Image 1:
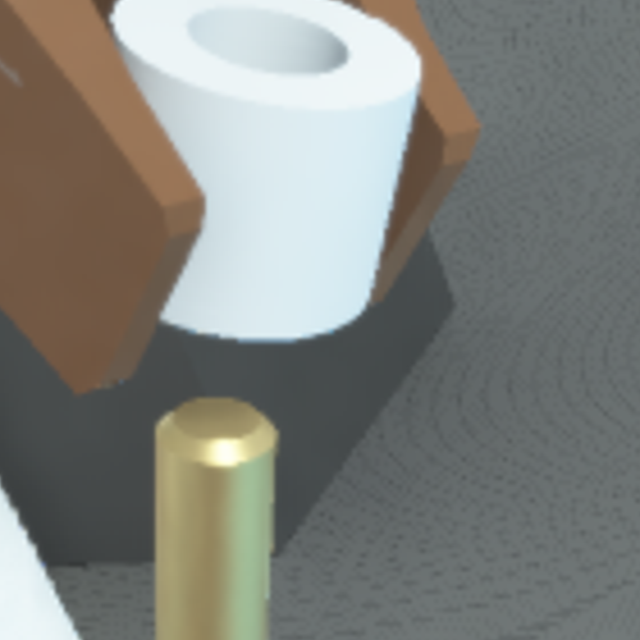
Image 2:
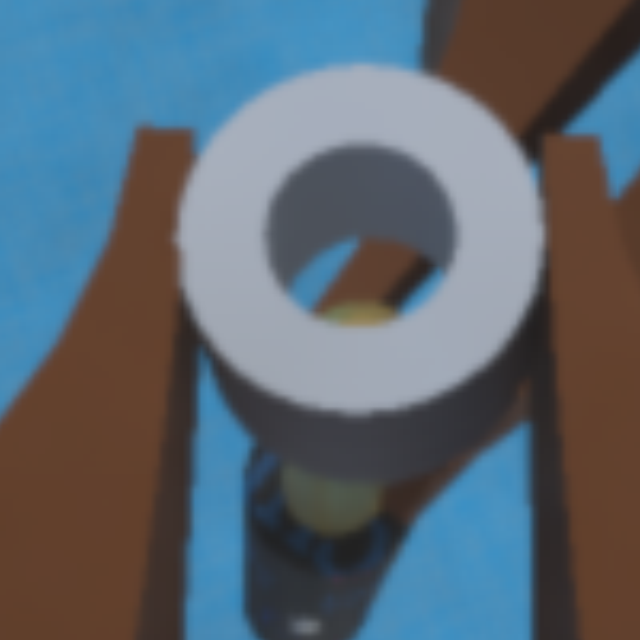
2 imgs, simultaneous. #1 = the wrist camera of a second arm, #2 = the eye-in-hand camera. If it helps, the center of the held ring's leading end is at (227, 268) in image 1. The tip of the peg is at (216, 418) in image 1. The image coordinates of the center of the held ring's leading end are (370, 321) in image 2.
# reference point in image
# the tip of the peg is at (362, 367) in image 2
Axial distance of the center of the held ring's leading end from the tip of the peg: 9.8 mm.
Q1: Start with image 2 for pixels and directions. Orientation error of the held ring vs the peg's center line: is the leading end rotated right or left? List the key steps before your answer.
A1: Leading end at (370, 321)
10 mm back along its center line: (363, 256)
If it were straight, that would be at (380, 281)
The difference has a component of 17.7 px left
At about 22.27 px/mm, that's 17.7 / 22.27 = 0.8 mm
Its tail end leans asin(0.8 / 10) = 5° that way, so its leading end points right
=> Right

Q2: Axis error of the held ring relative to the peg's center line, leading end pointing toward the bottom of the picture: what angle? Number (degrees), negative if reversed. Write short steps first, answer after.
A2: Leading end at (370, 321)
10 mm back along its center line: (363, 256)
If it were straight, that would be at (380, 281)
The difference has a component of 25.5 px toward the top of the picture
At about 21.93 px/mm, that's 25.5 / 21.93 = 1.2 mm
Its tail end leans asin(1.2 / 10) = 7° that way, so its leading end points toward the bottom of the picture
=> 7

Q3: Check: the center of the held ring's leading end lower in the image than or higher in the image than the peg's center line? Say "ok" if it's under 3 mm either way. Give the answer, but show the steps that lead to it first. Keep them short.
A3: Leading end at (370, 321), peg at (362, 367)
Gap along the axis ≈ 9.8 mm
Pushed straight on, it lands at (362, 356)
Its miss has a component of 11.2 px toward the top of the picture
Scale that way ≈ 19.25 px/mm
Offset = 11.2 / 19.25 = 0.6 mm
=> ok
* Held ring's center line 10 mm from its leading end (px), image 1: (257, 97)
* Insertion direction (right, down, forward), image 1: [-0.03, 0.79, 0.61]
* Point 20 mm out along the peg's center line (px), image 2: (380, 293)
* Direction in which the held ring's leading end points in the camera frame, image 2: [-0.01, 0.40, 0.92]
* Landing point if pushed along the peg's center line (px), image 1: (222, 422)
